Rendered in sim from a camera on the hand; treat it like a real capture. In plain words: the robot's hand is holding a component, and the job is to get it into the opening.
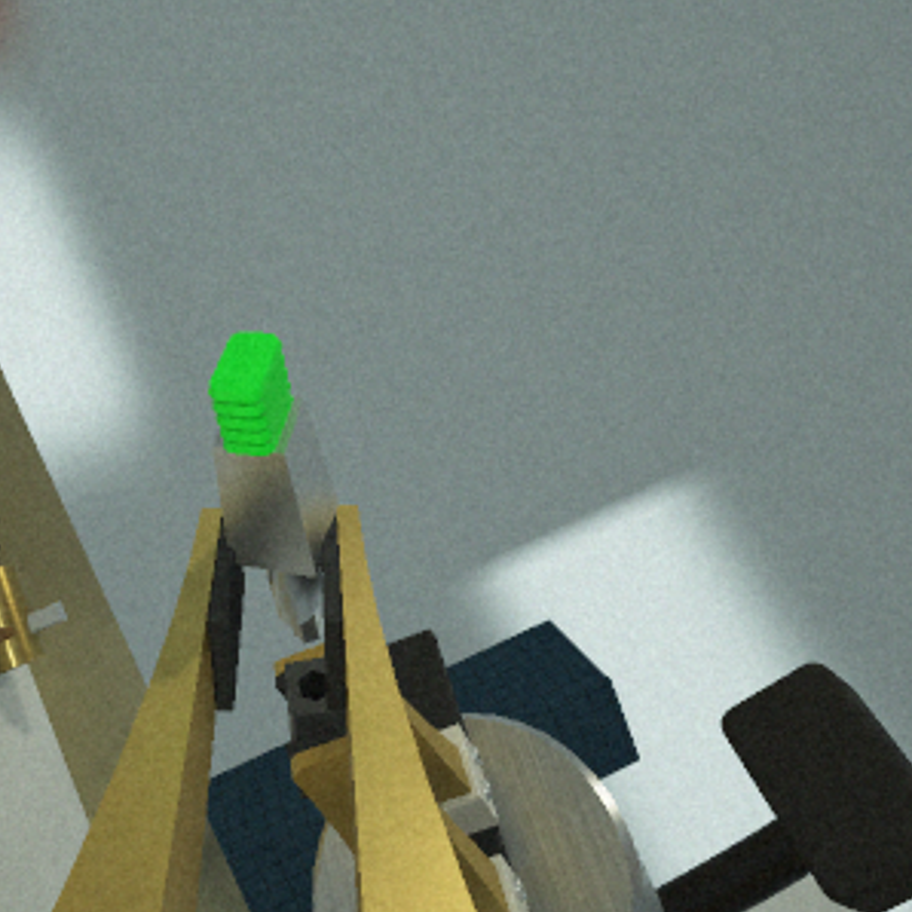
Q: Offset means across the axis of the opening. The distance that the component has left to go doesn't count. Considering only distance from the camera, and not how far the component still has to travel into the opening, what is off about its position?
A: It is too far from the camera

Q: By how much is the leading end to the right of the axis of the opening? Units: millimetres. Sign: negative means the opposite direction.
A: -0.4

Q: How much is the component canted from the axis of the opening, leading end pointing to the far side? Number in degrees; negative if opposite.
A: 1

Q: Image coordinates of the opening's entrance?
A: [314, 685]

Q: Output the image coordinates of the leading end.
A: [309, 630]

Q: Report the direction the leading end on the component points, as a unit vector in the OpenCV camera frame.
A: [0.16, 0.76, 0.62]

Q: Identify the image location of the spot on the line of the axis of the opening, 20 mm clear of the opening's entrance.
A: [311, 616]

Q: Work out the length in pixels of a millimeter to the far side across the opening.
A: 5.7

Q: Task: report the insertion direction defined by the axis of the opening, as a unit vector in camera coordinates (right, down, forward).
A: [0.06, 0.78, 0.62]

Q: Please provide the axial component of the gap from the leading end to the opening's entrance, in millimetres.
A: 10.0

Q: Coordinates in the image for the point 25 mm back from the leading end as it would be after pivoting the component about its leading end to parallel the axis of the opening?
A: [303, 533]

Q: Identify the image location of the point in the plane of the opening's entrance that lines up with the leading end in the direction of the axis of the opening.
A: [310, 663]
